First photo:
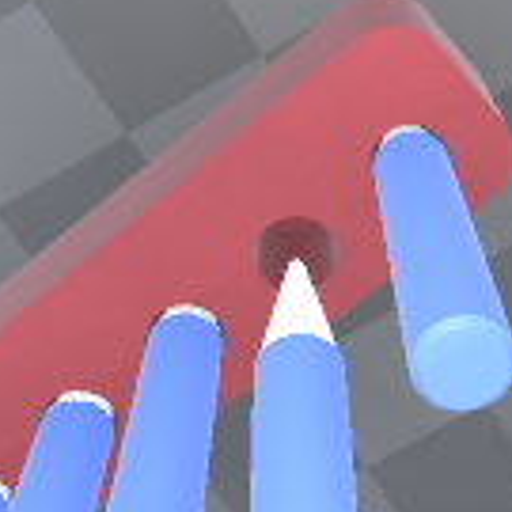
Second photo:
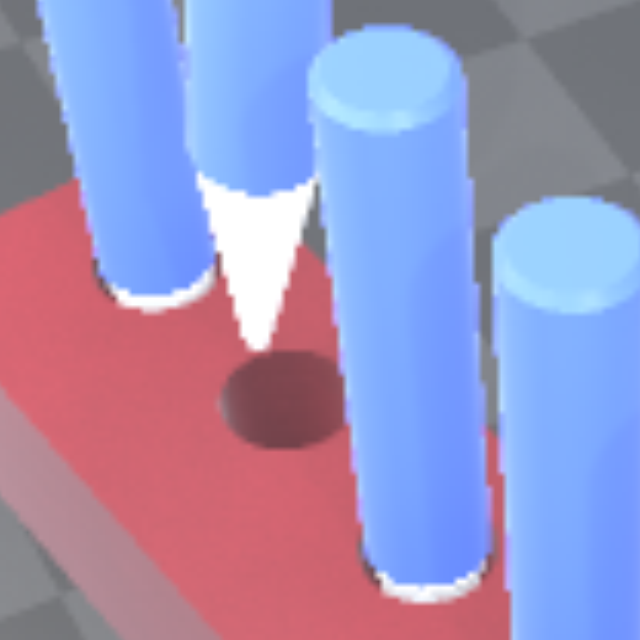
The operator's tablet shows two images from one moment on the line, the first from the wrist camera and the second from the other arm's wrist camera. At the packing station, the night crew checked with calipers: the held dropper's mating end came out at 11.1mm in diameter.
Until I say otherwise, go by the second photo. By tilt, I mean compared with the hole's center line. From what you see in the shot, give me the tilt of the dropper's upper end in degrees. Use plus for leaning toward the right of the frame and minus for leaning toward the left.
6°

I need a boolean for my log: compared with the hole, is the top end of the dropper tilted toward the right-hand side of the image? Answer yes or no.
yes

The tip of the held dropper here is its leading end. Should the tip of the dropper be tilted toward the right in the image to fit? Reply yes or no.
yes

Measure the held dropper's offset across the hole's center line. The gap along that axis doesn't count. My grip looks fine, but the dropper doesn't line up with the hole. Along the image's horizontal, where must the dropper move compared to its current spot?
To the right of it.

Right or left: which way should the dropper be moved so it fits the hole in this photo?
right

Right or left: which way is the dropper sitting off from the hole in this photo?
left
